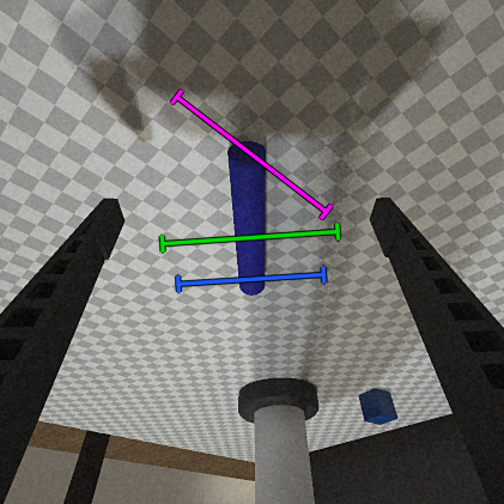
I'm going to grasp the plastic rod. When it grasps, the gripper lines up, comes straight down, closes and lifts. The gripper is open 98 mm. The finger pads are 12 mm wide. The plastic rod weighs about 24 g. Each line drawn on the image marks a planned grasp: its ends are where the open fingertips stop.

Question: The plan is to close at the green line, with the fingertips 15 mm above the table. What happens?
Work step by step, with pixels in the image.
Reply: Open fingertips: [162, 243] and [337, 231]
Way in: clear.
The fingers overlap it by 3 mm from their tips.
They meet a corner or a slope.
That's too steep for friction to hold.
Answer: It slips out of the fingers as they lift.
